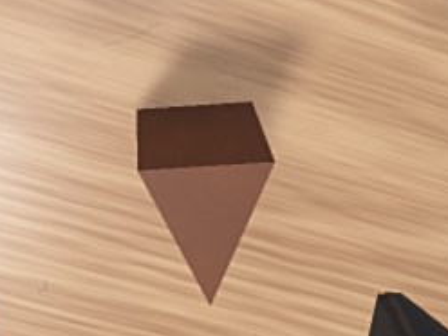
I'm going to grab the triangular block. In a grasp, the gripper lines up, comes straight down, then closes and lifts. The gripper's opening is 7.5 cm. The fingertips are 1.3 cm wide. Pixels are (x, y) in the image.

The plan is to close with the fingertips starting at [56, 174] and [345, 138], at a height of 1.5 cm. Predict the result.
It's held firmly, and lifts cleanly.
